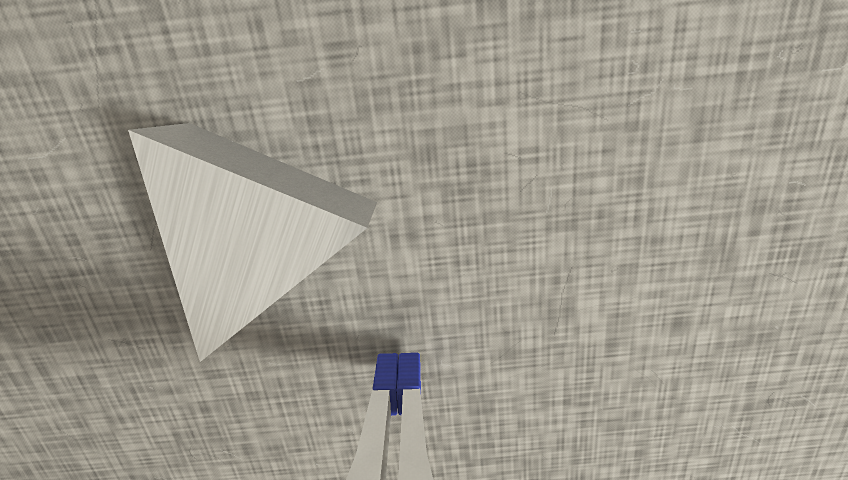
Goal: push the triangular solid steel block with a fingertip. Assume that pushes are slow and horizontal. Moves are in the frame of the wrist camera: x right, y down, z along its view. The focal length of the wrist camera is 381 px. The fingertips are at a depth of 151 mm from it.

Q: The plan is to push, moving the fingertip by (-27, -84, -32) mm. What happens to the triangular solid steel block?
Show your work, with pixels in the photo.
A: The push goes from (399, 365) to (308, 130).
In the photo, it goes mostly up.
The center of mass is at (253, 232). Projected to the push's height, it's at (261, 226).
The push's line passes right of the center of mass.
Pushing up, right of the center of mass, turns it counterclockwise.
Answer: It slides, and turns counterclockwise by about 50° (seen from above).

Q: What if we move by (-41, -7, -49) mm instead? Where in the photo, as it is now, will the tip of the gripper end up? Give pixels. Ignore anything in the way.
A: (235, 401)

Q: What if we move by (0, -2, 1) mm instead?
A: (399, 361)
